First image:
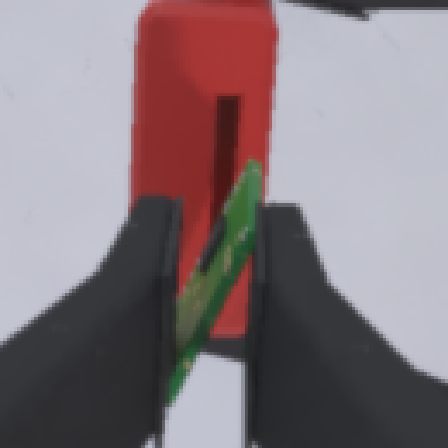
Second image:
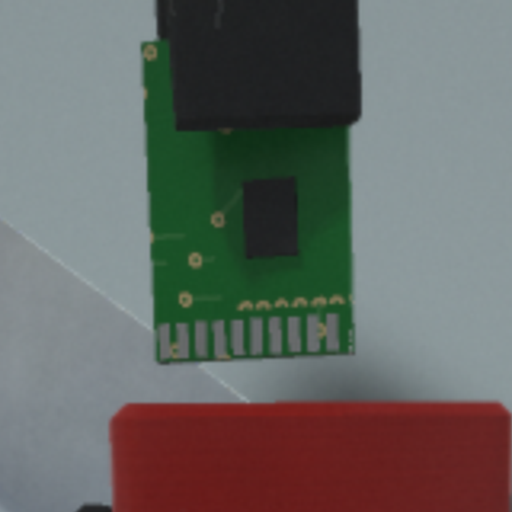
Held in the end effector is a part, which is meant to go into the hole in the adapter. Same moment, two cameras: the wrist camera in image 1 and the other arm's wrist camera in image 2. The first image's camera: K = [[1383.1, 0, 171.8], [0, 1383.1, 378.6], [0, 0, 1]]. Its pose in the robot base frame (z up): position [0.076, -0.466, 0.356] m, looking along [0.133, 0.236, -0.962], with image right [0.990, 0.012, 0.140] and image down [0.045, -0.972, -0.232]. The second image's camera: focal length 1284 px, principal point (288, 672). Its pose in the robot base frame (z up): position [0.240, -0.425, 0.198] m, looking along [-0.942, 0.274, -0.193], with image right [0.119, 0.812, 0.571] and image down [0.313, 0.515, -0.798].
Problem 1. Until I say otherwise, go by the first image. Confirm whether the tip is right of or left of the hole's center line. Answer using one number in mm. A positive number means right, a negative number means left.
-0.6
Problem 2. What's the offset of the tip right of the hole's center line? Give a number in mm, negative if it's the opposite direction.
-0.6
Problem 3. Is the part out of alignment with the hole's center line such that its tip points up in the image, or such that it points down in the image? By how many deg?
0.9° up
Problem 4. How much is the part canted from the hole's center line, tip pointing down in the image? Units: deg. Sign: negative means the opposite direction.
-0.9
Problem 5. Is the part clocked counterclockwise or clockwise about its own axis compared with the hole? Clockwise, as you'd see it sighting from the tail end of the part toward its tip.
Clockwise
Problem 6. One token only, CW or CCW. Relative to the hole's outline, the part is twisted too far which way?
CW
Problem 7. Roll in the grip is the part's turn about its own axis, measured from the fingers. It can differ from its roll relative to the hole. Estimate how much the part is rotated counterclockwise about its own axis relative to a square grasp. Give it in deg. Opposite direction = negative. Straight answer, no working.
-22.2
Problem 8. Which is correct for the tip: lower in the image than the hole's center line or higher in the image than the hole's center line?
Lower
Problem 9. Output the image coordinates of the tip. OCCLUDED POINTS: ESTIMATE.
(217, 235)
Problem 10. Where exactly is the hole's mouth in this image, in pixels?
(223, 186)
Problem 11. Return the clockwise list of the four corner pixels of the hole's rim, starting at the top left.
(217, 96), (240, 97), (228, 272), (206, 271)
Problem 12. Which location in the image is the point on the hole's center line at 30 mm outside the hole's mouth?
(219, 250)
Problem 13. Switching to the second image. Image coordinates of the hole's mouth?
(304, 403)
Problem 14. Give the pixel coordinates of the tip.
(254, 359)
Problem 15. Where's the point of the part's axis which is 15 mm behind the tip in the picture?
(249, 209)
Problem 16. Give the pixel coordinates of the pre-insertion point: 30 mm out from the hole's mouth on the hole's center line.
(300, 102)
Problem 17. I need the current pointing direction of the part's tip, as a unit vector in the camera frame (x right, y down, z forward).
[0.03, 0.99, 0.16]
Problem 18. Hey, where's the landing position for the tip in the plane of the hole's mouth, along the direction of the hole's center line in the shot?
(255, 404)
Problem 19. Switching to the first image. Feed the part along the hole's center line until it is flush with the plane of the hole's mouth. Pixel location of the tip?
(217, 226)
